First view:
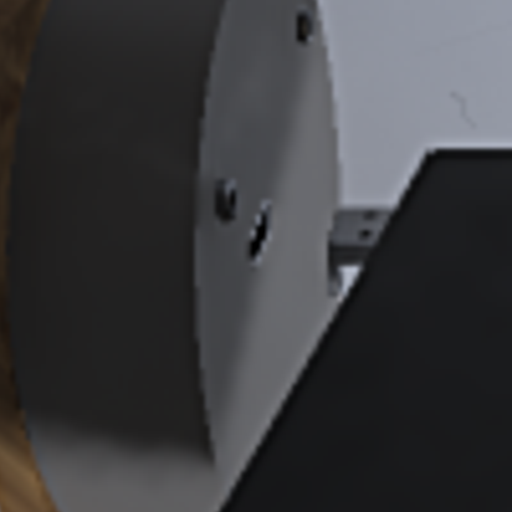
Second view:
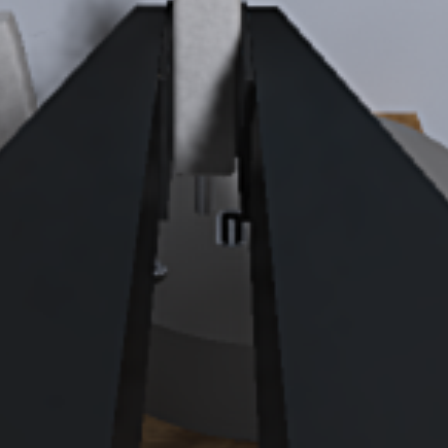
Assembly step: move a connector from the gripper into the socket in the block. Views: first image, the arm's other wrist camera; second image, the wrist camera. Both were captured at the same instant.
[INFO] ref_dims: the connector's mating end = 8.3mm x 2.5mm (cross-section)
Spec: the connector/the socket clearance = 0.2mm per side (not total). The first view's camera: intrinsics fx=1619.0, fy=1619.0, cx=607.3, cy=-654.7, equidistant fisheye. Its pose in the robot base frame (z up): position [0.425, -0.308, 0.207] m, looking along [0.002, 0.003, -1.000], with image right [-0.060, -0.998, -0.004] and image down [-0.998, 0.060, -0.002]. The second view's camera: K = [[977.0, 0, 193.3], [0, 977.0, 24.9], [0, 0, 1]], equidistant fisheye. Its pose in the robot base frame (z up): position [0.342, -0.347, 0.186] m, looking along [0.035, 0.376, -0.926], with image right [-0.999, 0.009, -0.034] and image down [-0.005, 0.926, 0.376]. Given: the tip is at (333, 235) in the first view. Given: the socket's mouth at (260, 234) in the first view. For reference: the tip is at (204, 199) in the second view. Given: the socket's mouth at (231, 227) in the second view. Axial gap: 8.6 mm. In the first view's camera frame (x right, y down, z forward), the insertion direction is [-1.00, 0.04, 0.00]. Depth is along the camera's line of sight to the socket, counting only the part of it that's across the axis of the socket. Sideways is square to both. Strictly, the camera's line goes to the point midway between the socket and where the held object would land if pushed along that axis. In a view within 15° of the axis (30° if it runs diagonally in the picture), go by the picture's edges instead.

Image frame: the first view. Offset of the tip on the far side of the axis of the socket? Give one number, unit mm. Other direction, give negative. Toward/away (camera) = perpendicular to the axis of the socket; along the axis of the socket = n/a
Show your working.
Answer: The first view: tip at (333, 235), socket at (260, 234)
The second view: tip at (204, 199), socket at (231, 227)
Let g be the gap along the axis, d the offset away from the first view's camera, and s the offset downward in the first view
s ≈ -0.1 mm
In the first view it looks 6.8 mm out along the axis: 0.97 g + 0.23 d = 6.8
In the second view it looks -3.7 mm across the axis (right is positive): 0.5 d + 0.86 s = -3.7
Solving: g = 8.7 mm, d = -7.2 mm
Final answer: -7.2

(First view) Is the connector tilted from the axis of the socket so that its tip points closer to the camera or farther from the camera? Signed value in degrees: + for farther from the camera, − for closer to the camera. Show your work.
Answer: If it were straight, the connector would be seen about 79° from end-on
It's seen about 79° from end-on
Its back end leans 79 - 79 = 0°
Final answer: 0
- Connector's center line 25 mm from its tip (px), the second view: (206, 24)
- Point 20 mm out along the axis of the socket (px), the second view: (235, 102)
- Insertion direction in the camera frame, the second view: [-0.01, 0.93, 0.38]
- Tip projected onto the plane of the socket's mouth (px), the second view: (203, 251)
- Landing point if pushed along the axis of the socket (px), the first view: (242, 232)
